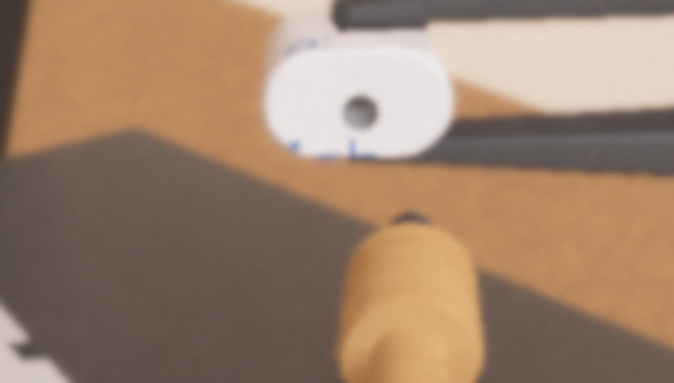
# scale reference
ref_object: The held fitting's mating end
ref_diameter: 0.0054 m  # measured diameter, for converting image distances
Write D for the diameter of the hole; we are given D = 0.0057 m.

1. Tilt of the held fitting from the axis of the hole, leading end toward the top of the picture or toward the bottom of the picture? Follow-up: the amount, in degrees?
3° up

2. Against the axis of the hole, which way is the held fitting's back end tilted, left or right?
left

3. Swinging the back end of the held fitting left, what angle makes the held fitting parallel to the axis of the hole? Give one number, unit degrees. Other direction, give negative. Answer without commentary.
-4

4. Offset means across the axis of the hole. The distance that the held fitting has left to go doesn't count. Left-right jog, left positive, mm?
4 mm

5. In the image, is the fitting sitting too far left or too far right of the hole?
Right

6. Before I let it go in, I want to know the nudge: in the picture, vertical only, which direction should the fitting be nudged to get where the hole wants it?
Up

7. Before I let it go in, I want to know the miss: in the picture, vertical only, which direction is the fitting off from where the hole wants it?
Down
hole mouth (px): (360, 113)
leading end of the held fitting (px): (410, 233)
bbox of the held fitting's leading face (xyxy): [387, 211, 434, 254]
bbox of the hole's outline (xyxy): [341, 94, 379, 131]
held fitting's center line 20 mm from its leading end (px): (410, 305)
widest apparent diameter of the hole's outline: 39 px
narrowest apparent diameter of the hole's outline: 38 px
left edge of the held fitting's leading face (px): (386, 233)
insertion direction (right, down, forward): [-0.08, -0.28, 0.96]
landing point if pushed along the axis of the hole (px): (385, 122)
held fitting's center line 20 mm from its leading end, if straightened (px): (425, 296)
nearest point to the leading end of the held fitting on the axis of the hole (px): (379, 221)
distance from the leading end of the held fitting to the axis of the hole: 4 mm
